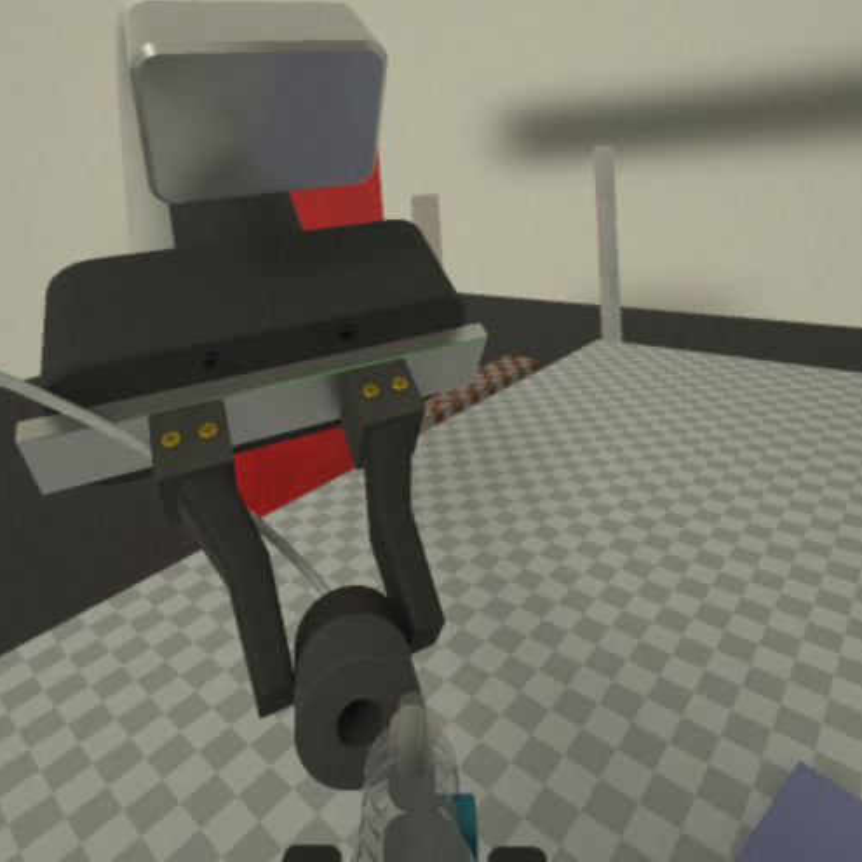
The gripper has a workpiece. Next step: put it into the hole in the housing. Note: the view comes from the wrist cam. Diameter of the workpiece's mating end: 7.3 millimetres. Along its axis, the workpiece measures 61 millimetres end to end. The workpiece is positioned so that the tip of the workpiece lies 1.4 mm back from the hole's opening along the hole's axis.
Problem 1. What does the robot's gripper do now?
Tilt the workpiece's rear end 9.1 deg right and 8.5 deg away from the camera, pivoting on its leading end. Move the workpiece 8.4 mm left and 1.7 mm towards the camera. Then guide it straight in.
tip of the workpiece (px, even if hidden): [411, 722]
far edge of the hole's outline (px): [365, 747]
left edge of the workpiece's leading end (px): [395, 726]
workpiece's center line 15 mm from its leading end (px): [411, 787]
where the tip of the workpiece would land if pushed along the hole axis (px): [410, 716]
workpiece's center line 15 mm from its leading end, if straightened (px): [430, 798]
